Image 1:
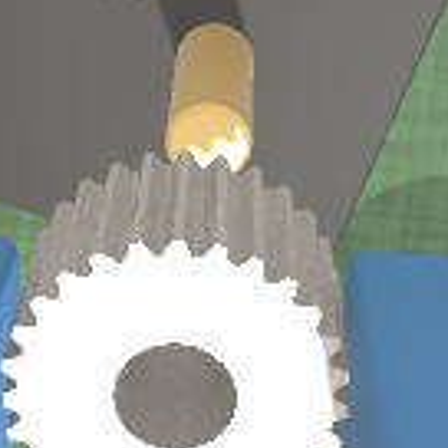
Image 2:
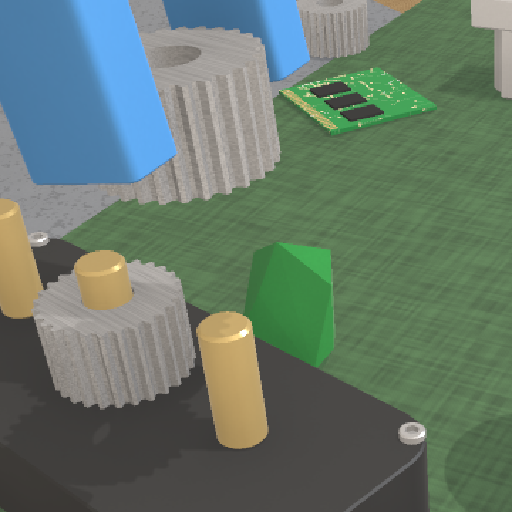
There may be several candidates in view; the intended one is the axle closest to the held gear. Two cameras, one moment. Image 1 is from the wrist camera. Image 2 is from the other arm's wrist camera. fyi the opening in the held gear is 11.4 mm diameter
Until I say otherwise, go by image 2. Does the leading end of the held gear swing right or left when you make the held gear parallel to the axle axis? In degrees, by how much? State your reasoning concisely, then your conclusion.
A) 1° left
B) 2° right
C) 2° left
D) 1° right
Leading end at (189, 164)
10 mm back along its center line: (177, 108)
If it were straight, that would be at (179, 108)
The difference has a component of 1.7 px left
At about 6.08 px/mm, that's 1.7 / 6.08 = 0.3 mm
Its tail end leans asin(0.3 / 10) = 2° that way, so its leading end points right
Final answer: C
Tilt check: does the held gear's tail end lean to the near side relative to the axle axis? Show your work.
If it were straight, the held gear would be seen about 66° from end-on
It's seen about 68° from end-on
Its tail end leans 68 - 66 = 2° to the far side, so its leading end points to the near side
Final answer: no
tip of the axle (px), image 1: (208, 145)
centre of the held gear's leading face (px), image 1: (183, 292)
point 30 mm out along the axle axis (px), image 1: (197, 276)
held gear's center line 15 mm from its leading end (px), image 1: (176, 375)
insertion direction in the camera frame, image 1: [0.03, -0.35, 0.94]
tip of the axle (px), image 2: (223, 324)
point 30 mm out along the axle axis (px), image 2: (198, 180)
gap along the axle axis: 33.6 mm
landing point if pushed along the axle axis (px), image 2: (218, 327)
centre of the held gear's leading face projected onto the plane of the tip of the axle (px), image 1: (197, 142)
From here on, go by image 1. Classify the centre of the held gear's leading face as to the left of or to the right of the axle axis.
left
